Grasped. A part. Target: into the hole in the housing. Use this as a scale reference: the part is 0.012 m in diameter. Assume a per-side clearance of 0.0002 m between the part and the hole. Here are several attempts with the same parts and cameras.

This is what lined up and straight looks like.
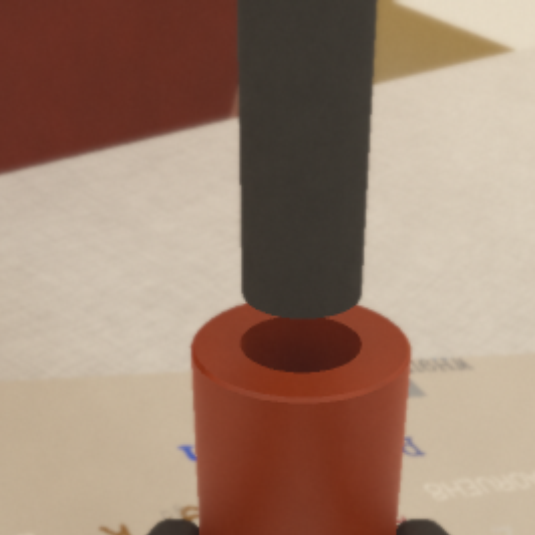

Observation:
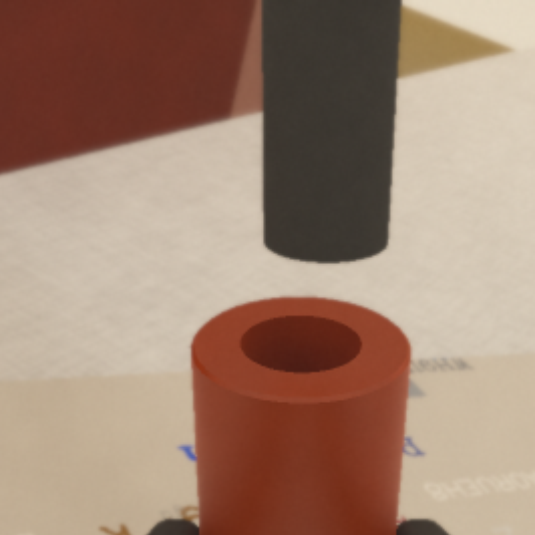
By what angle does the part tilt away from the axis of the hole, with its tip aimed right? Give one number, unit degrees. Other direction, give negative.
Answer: 0.4
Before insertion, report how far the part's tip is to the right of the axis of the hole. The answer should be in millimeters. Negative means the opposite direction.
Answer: 2
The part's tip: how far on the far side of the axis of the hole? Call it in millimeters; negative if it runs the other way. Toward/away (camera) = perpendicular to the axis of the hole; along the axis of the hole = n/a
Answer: -1
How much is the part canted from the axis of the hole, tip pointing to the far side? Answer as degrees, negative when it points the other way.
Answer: -3.3
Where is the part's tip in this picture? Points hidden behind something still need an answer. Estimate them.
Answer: (325, 240)
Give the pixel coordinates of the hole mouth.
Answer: (300, 342)
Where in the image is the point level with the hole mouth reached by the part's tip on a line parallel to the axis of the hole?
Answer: (322, 346)

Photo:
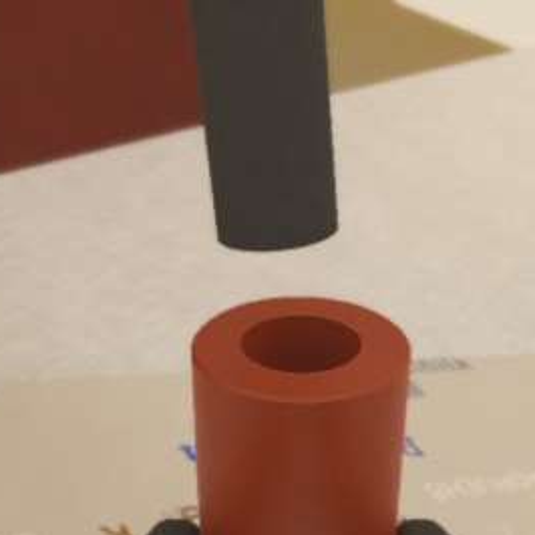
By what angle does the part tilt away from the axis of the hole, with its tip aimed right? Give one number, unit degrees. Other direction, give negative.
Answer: 5.6
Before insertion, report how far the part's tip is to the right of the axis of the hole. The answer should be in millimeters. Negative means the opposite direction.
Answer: -2
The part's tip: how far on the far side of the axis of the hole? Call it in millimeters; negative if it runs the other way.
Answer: 2
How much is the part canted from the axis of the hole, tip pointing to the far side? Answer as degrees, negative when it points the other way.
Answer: -5.0
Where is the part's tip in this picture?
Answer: (277, 232)
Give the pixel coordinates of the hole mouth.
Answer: (300, 342)
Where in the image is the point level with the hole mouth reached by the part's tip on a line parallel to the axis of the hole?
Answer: (277, 332)
